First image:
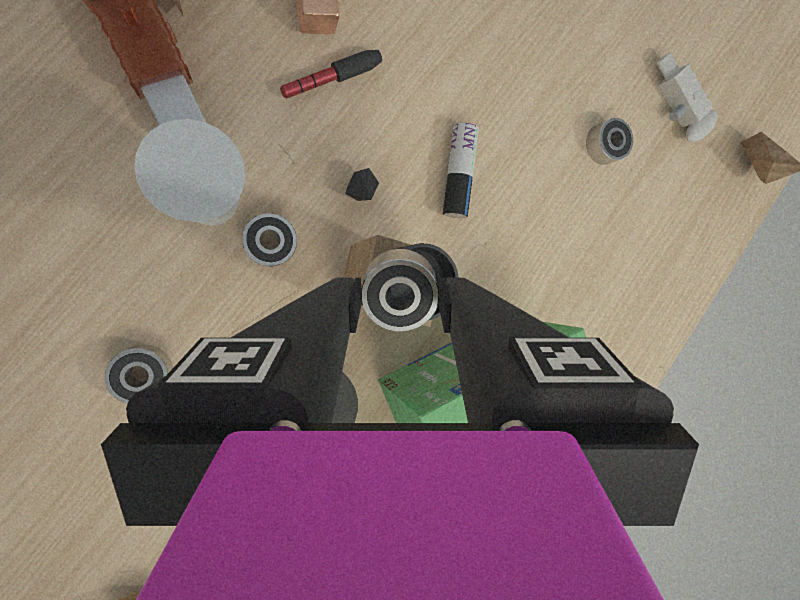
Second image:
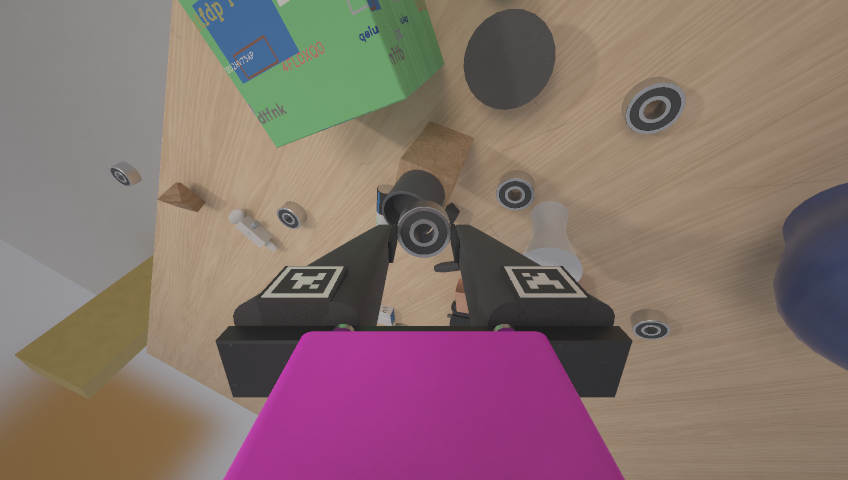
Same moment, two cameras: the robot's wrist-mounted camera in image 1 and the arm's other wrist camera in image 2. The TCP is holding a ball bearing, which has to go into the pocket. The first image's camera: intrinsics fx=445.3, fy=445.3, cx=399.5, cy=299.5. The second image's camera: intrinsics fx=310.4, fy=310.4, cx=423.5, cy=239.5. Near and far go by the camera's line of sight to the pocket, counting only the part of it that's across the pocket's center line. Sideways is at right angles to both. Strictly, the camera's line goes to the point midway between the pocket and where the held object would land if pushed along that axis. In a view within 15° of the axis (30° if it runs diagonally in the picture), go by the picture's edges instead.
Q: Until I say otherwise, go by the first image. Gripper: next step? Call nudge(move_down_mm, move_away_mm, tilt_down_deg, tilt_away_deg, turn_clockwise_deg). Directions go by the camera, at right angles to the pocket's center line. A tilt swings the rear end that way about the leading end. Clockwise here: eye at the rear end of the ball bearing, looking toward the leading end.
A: nudge(-1.0, 11.0, -20, 16, 0)
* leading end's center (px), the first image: (399, 284)
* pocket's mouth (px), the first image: (423, 282)
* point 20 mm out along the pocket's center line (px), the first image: (444, 282)
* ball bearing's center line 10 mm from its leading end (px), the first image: (399, 294)
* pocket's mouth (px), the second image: (407, 215)
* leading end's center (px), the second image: (424, 224)
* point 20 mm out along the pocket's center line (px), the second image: (393, 239)
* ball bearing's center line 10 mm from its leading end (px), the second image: (424, 231)
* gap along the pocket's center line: 5.7 mm
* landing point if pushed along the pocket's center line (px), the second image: (427, 218)
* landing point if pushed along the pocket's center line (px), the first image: (395, 283)
